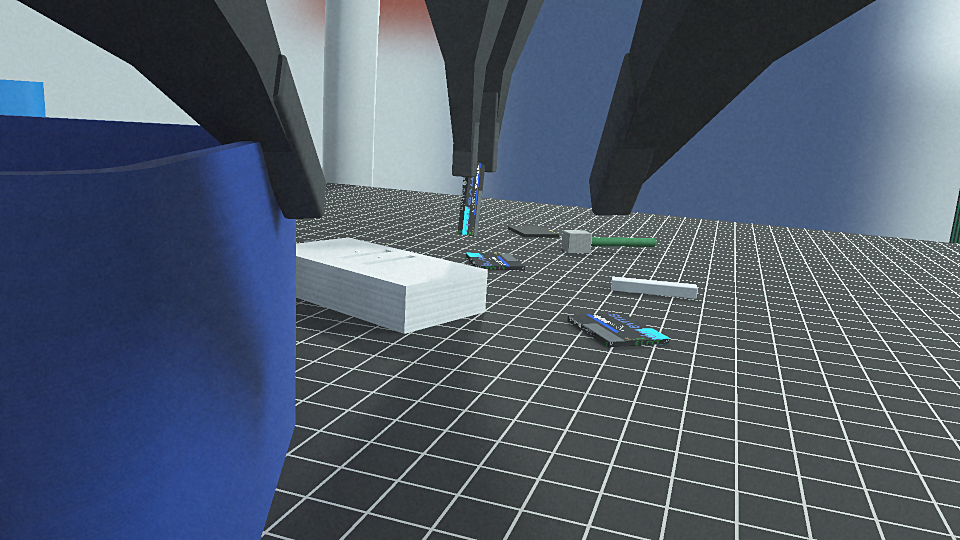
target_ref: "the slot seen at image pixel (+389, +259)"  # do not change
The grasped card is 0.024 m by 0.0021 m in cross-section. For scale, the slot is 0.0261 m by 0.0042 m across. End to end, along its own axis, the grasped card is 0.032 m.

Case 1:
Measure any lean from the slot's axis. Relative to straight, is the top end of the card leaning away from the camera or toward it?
It leans 10 degrees away from the camera.

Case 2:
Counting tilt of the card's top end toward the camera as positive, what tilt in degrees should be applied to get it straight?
10°

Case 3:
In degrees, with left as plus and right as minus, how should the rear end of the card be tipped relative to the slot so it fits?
+4°

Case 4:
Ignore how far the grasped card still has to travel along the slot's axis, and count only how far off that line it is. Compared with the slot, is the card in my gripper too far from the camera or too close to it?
It's too far from the camera.

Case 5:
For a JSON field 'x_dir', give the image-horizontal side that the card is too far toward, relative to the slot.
right
